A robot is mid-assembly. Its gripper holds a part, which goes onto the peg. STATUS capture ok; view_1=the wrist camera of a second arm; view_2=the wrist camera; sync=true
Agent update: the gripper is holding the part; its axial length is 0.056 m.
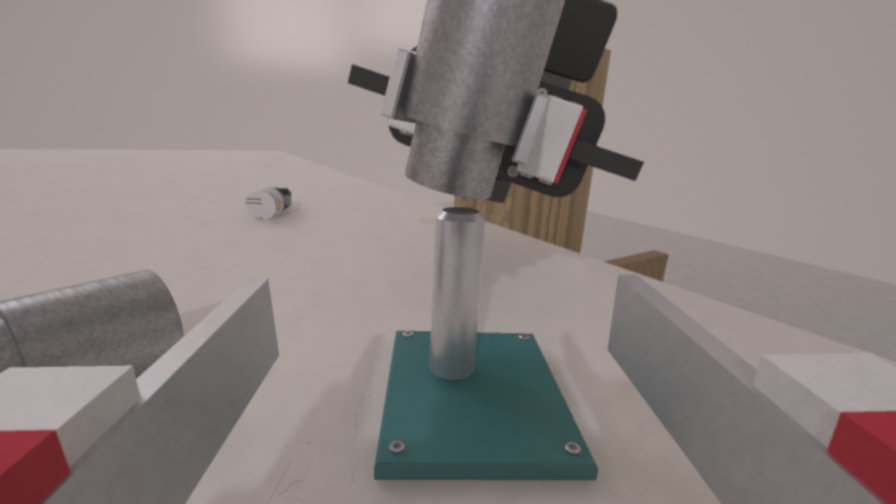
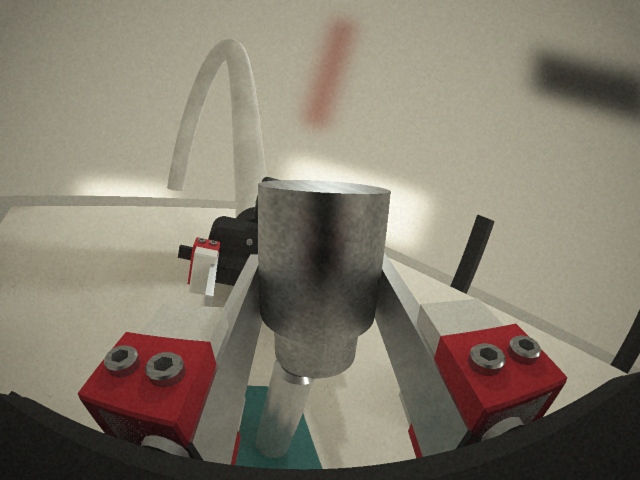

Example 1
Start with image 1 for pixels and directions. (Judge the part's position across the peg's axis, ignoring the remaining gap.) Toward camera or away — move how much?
0.8 mm toward the camera.
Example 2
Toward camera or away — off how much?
0.8 mm away from the camera.
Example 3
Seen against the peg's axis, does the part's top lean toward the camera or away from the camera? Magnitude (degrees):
toward, 2°
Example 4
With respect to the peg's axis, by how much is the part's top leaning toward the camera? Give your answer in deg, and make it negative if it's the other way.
2
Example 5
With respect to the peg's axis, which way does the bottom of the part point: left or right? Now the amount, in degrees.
left, 12°
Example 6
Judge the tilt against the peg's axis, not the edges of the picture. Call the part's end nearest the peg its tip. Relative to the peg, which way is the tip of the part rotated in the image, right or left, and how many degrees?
Left, 12 degrees
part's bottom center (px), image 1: (447, 185)
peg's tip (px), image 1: (460, 210)
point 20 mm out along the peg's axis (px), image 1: (464, 145)
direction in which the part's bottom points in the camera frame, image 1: [-0.25, 0.91, 0.33]
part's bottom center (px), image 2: (315, 351)
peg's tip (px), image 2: (296, 365)
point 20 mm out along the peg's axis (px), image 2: (310, 320)
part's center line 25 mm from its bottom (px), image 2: (318, 287)
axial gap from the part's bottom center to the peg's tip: 7.8 mm
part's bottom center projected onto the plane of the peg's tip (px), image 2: (309, 367)
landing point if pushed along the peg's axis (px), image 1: (446, 209)
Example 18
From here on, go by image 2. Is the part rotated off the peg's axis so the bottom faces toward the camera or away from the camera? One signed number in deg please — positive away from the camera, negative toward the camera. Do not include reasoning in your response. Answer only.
3
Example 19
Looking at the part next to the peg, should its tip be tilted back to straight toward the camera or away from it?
Its tip should be tilted back toward the camera.
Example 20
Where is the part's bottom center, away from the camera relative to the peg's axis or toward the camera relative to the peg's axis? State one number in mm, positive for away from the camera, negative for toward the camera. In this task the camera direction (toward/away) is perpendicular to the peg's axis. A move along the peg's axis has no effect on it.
1.0
